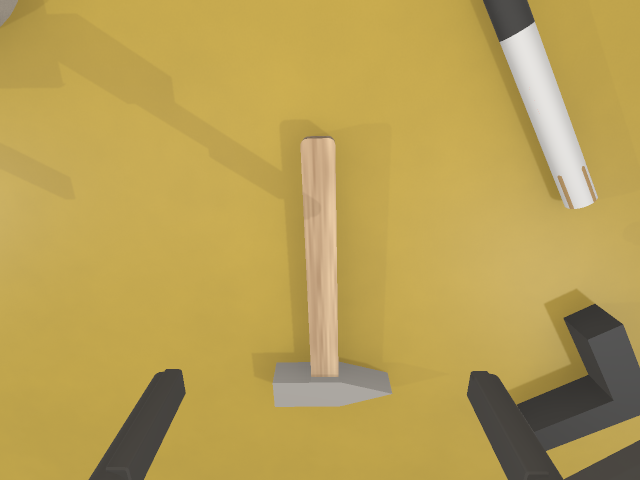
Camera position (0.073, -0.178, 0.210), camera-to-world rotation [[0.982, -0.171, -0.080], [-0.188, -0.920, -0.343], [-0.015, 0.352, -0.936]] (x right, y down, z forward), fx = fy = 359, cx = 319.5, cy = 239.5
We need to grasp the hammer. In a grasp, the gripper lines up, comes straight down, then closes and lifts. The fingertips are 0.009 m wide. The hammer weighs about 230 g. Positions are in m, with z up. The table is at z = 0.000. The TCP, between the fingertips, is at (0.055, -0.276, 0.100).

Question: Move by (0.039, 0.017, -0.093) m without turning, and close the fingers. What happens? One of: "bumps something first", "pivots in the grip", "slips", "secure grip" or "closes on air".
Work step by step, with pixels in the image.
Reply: Open fingertips: (293, 238) and (474, 238)
Their height above the table: 0.007 m
Way in: clear.
The fingers overlap it by 0.008 m from their tips.
Width at the pads: 0.021 m
Once gripped, the pads press on it about 15° from head-on.
Weight: about 230 g
Center of mass: (321, 371), 0.097 m horizontally from the middle of where it's gripped
That's more twist than the pads can resist.
Answer: pivots in the grip

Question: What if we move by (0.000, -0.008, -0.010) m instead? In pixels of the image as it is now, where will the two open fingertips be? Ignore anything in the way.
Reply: (198, 379) and (460, 381)

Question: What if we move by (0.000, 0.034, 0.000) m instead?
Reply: (153, 306) and (463, 307)

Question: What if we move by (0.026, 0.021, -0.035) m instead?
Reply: (253, 281) and (497, 281)

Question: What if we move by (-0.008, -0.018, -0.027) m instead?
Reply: (200, 372) and (430, 373)
